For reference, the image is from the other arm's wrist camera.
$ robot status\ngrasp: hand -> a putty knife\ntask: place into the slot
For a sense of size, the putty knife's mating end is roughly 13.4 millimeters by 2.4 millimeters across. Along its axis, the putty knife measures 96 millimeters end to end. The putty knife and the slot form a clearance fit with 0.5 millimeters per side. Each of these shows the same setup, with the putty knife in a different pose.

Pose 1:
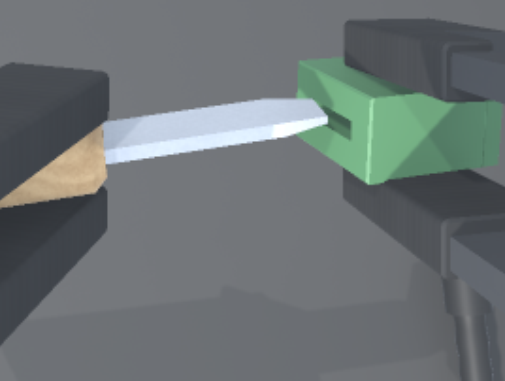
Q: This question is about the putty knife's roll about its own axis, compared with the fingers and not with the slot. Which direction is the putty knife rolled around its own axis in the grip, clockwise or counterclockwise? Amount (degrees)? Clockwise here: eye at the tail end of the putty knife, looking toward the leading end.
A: clockwise, 1 degree

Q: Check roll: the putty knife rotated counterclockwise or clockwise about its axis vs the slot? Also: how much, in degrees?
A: 0 degrees

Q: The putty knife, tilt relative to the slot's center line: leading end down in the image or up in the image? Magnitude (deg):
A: up, 2 degrees

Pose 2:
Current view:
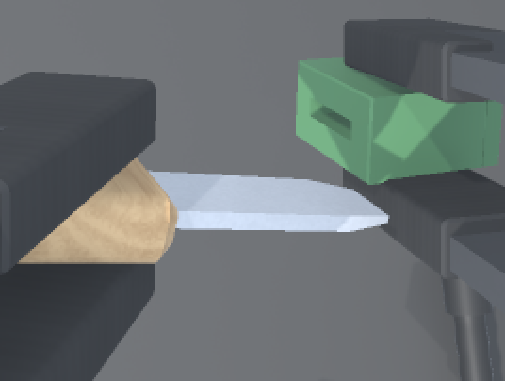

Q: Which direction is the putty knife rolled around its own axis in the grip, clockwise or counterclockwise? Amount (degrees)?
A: clockwise, 4 degrees

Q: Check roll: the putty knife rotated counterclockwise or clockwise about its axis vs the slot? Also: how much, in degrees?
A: clockwise, 2 degrees

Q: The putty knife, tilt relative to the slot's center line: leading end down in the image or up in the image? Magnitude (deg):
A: down, 9 degrees

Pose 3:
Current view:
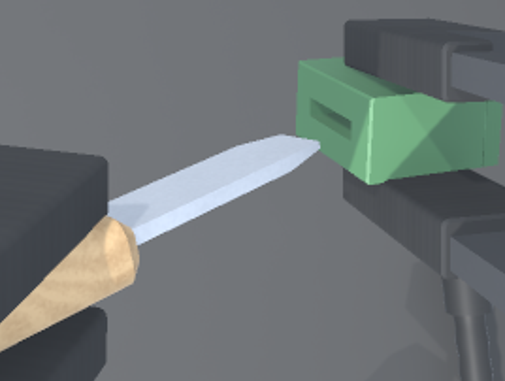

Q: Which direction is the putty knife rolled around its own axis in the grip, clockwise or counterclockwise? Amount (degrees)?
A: counterclockwise, 10 degrees

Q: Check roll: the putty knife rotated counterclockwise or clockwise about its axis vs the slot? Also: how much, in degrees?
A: counterclockwise, 9 degrees

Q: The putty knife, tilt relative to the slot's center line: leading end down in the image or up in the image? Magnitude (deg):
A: up, 14 degrees

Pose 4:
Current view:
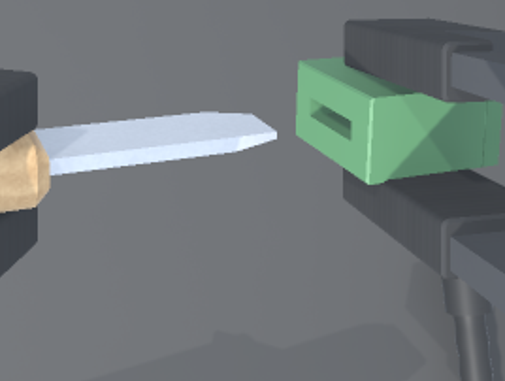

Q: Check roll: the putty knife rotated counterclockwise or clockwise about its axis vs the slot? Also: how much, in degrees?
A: 0 degrees

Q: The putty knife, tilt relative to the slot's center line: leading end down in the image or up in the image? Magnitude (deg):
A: 0 degrees
